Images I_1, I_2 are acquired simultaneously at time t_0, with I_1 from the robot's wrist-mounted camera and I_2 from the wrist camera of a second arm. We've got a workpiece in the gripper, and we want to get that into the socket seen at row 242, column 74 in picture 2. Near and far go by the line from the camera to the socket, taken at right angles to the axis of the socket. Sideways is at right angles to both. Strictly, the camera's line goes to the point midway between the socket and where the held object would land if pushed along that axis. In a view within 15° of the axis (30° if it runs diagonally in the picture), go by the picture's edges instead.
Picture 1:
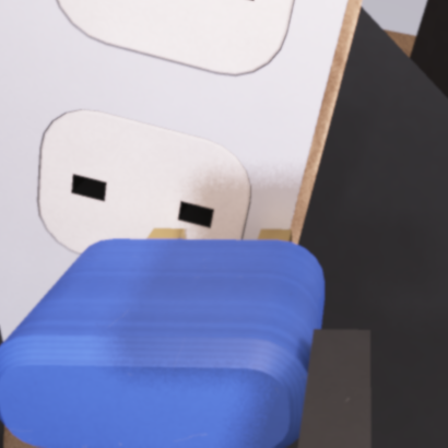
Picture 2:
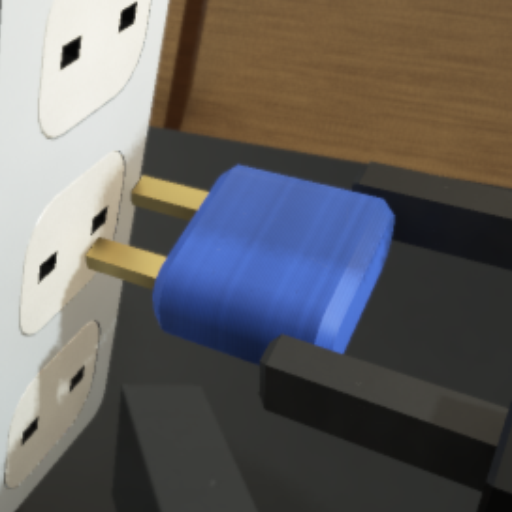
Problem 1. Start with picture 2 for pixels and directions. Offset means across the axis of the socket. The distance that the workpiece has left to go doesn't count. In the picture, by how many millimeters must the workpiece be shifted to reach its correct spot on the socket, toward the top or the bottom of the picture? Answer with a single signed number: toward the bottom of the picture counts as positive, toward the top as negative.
+7.9 mm
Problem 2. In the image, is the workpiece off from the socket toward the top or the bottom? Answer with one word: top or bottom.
top
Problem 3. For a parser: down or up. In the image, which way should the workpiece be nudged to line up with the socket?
down
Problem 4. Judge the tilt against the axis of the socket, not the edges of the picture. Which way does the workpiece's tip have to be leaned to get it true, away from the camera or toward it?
Toward
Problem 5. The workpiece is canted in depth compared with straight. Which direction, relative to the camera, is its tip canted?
Away from the camera
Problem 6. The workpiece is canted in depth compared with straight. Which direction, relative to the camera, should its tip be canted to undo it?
Toward the camera
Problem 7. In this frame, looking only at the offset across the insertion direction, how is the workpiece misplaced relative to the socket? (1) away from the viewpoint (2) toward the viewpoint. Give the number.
1
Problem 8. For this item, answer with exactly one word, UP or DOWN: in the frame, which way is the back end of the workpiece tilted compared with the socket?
UP
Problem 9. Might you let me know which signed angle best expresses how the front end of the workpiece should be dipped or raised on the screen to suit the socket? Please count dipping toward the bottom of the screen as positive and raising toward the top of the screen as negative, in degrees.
-4.7°
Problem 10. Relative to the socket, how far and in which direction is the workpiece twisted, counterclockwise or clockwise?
It's twisted 14.9° counterclockwise.
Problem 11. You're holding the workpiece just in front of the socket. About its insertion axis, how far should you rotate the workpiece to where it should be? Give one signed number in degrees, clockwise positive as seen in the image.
+14.9°
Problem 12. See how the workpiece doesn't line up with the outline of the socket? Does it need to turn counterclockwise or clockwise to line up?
clockwise
